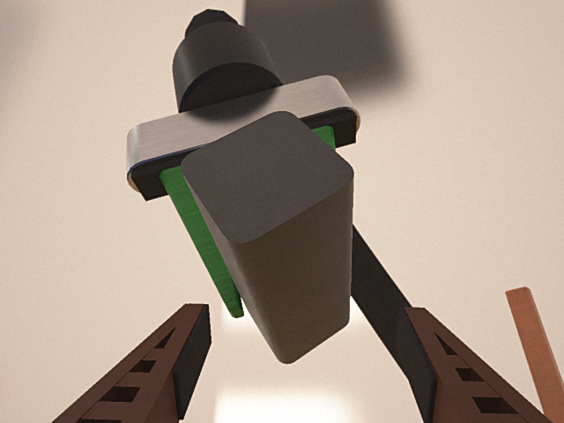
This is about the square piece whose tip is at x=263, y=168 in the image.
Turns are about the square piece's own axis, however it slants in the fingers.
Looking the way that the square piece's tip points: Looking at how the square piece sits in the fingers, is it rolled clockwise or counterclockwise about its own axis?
Clockwise
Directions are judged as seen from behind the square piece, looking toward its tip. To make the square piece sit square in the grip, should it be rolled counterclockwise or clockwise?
Counterclockwise
